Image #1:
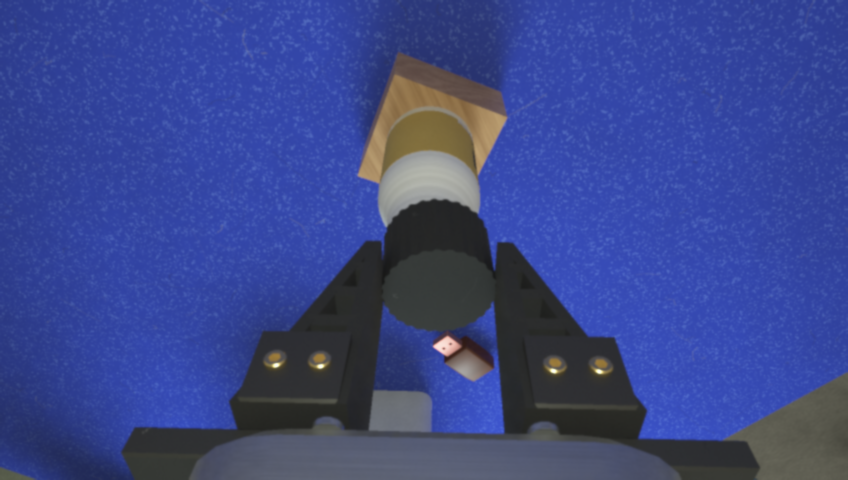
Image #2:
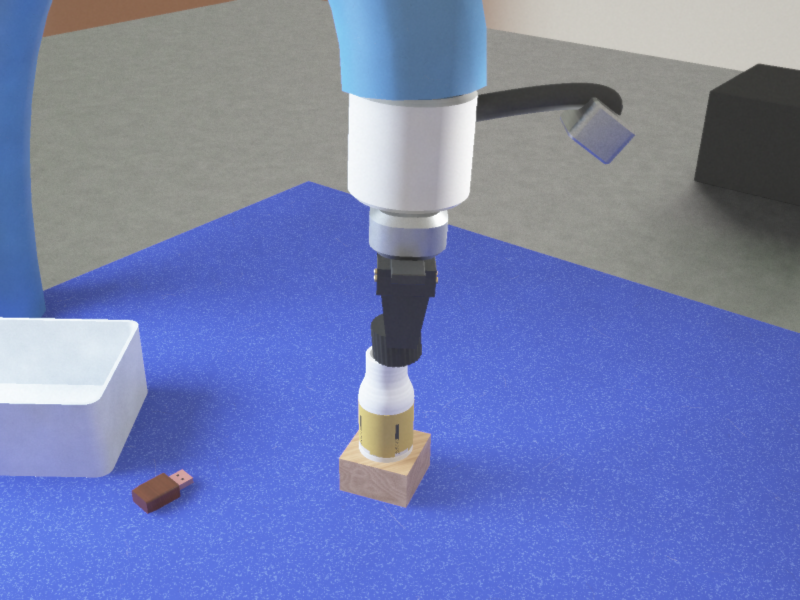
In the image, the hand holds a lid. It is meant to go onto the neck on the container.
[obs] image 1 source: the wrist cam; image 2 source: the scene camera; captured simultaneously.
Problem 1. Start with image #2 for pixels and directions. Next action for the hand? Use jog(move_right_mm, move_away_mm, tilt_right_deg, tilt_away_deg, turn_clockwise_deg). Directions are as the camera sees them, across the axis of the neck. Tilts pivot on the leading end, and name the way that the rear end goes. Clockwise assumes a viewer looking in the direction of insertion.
jog(-6.4, 2.2, 4, 2, 0)
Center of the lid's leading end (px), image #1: (436, 241)
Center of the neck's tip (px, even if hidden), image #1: (428, 255)
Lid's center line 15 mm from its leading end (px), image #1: (438, 276)
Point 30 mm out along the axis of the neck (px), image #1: (427, 327)
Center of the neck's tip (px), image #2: (386, 353)
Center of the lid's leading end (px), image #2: (397, 353)
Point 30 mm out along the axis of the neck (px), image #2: (387, 310)
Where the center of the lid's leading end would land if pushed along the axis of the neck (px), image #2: (397, 355)
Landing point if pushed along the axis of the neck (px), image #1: (436, 238)
